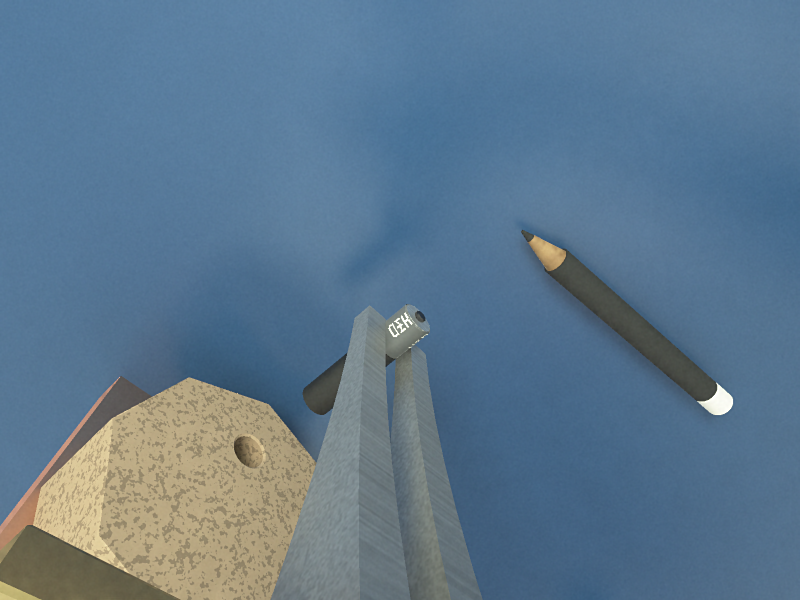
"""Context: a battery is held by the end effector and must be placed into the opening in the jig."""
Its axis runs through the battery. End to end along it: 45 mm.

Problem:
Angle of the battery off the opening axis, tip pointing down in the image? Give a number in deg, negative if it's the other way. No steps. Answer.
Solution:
0

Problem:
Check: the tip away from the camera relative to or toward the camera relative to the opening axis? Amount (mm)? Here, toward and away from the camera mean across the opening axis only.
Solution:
toward, 5.4 mm

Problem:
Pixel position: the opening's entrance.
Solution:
[250, 450]

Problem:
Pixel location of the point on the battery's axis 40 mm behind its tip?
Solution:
[408, 326]

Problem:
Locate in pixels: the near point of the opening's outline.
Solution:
[240, 458]

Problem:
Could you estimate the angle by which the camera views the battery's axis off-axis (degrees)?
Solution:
56°

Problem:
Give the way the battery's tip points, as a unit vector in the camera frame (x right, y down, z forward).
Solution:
[-0.72, 0.60, 0.35]

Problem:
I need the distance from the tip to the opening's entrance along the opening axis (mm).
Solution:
36.5 mm

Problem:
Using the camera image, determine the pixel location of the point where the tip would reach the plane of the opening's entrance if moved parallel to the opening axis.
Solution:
[242, 459]

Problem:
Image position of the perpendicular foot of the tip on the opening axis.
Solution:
[321, 393]
